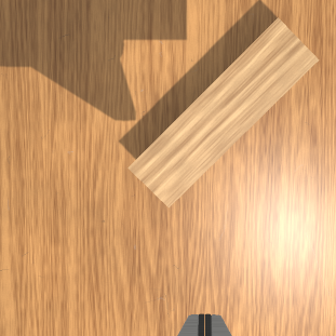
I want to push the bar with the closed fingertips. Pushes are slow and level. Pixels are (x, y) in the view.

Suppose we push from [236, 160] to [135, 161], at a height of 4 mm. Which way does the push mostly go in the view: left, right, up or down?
left

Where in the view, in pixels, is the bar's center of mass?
[221, 113]

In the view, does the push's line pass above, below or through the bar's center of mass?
Below it

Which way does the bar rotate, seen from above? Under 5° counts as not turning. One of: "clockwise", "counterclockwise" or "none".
clockwise
